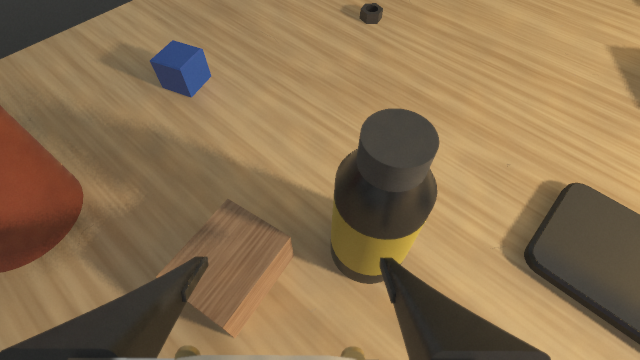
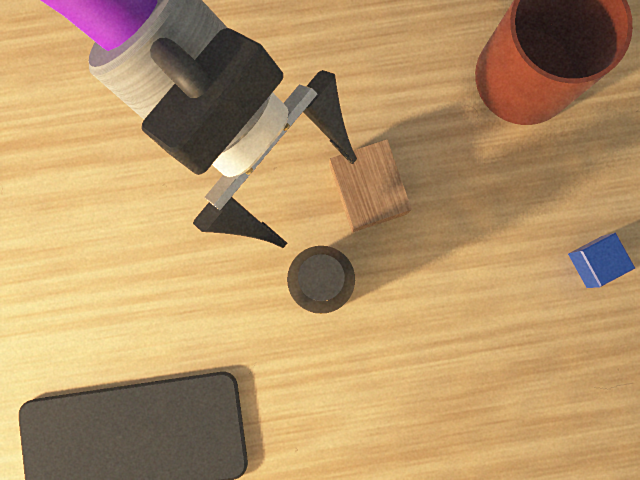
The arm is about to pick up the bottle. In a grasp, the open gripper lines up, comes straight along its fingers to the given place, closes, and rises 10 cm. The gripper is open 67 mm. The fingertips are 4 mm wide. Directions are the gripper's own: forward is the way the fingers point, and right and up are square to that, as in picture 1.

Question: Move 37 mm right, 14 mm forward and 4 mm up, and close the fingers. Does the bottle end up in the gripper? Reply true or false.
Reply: false

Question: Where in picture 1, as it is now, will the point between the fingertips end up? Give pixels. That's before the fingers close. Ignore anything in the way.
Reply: (382, 237)

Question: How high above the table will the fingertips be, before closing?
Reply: 58 mm
